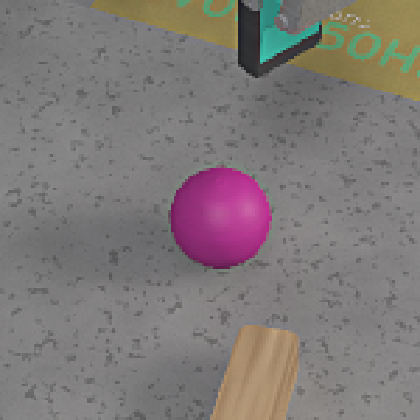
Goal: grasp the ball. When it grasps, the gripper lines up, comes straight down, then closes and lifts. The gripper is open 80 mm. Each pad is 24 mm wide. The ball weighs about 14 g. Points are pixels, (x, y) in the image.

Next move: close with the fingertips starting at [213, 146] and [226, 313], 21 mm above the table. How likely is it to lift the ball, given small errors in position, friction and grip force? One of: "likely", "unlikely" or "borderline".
likely
